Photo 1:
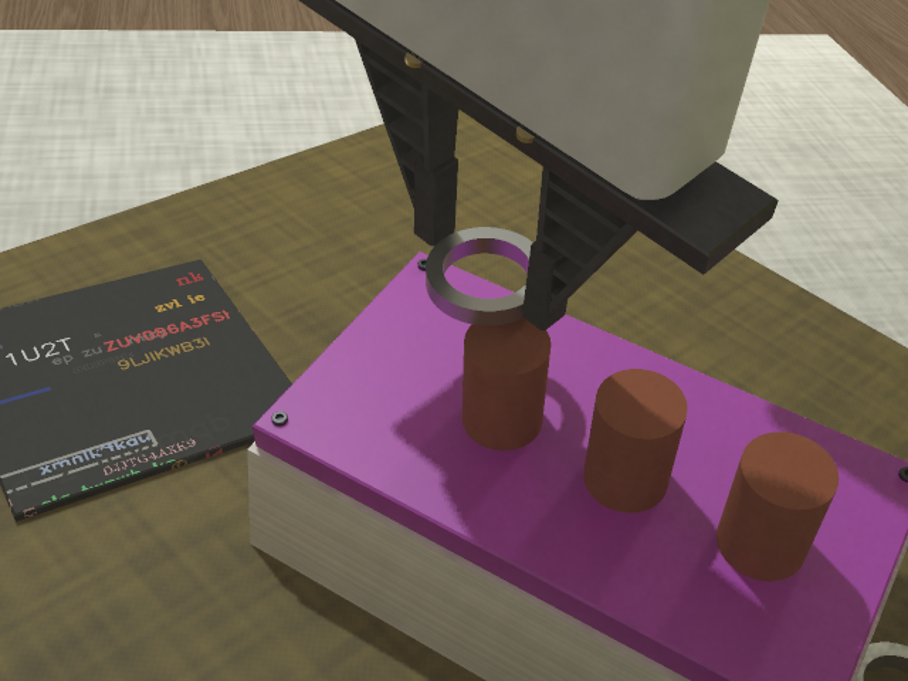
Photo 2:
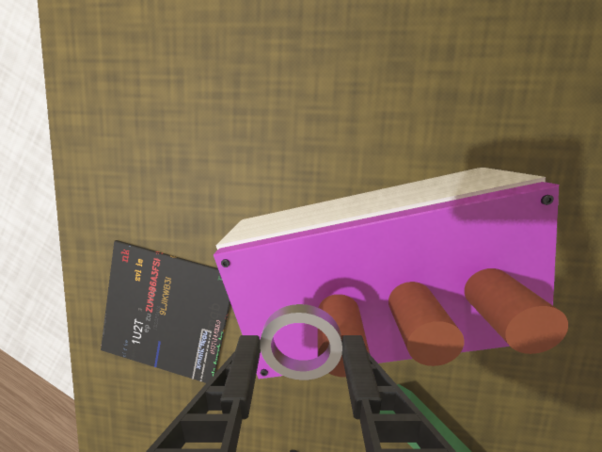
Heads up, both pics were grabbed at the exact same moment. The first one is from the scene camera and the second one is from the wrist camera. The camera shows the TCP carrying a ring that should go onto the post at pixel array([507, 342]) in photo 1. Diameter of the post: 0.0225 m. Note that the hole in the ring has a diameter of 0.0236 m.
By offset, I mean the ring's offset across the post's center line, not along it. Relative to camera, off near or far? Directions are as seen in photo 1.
Far
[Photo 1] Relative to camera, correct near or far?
Near
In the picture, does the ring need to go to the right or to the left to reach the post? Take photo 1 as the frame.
It needs to go to the right.
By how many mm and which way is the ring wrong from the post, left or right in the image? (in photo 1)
6.5 mm left
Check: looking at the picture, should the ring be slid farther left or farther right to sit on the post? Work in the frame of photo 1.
Farther right
